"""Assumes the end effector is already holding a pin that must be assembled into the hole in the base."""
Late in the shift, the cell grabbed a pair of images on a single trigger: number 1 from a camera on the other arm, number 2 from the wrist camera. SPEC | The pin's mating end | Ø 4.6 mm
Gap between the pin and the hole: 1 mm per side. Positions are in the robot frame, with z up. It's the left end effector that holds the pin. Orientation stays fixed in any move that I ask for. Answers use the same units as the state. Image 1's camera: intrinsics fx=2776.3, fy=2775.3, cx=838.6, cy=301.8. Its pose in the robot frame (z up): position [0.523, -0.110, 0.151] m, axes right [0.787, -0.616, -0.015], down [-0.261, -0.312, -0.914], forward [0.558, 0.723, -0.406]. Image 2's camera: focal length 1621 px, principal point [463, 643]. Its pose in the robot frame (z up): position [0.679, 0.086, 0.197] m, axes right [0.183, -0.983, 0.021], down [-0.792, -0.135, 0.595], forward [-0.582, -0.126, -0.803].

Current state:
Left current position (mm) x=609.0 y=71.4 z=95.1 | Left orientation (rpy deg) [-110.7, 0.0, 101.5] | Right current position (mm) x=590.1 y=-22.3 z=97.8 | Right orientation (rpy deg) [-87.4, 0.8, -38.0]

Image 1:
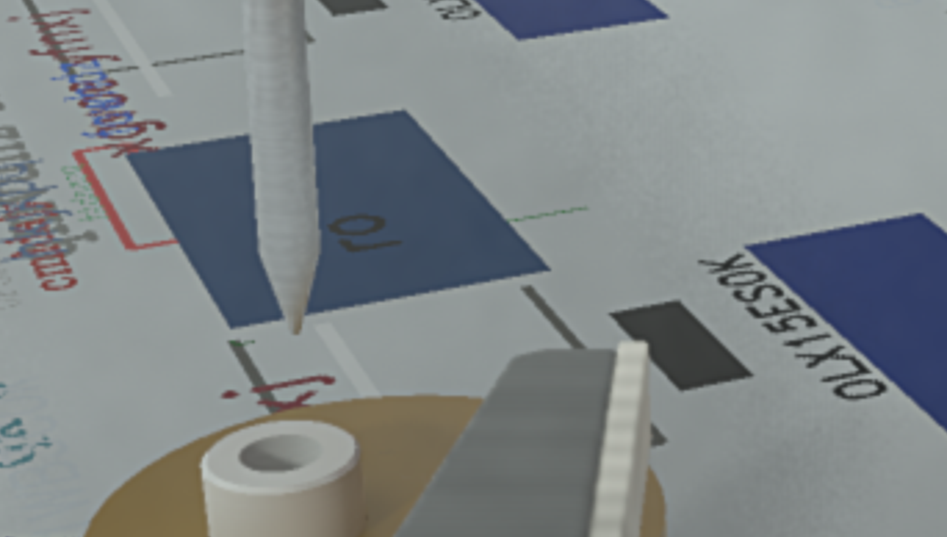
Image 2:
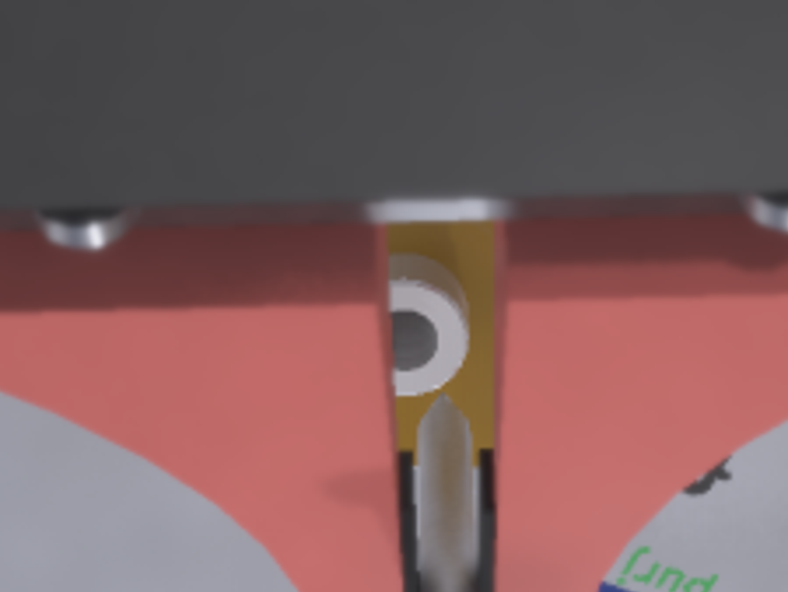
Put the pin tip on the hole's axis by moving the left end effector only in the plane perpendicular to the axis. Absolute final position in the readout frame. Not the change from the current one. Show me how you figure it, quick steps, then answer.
Now at x=609.0 y=71.4 z=95.1
Move by x=-0.6 y=3.6 z=0.0
x: 609.0 - 0.6 = 608.4
y: 71.4 + 3.6 = 75.0
z: 95.1 + 0.0 = 95.1
Answer: x=608.4 y=75.0 z=95.1

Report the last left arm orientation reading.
[-110.7, 0.0, 101.5]

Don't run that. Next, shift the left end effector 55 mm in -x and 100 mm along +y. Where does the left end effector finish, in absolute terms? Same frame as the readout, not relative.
x=554.0 y=171.4 z=95.1
